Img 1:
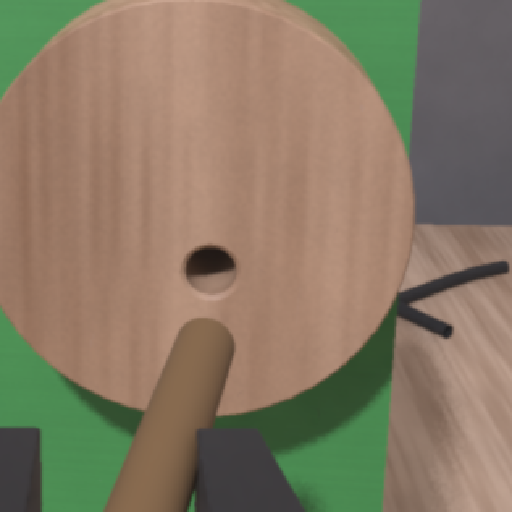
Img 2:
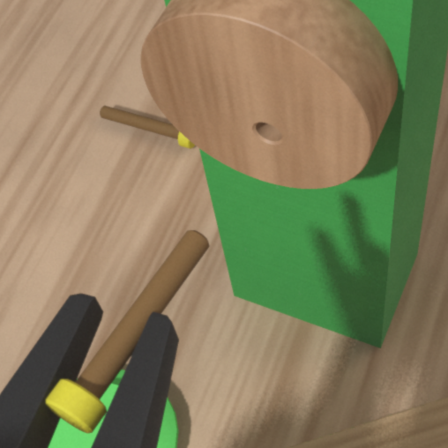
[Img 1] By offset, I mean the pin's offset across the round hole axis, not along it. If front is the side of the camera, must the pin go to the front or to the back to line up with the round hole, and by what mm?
To the back, 7.8 mm.
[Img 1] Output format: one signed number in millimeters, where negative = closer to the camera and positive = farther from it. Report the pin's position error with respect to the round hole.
-7.8
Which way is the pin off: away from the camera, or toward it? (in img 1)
toward
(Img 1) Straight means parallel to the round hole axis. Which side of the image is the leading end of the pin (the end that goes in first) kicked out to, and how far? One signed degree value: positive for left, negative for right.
-7°
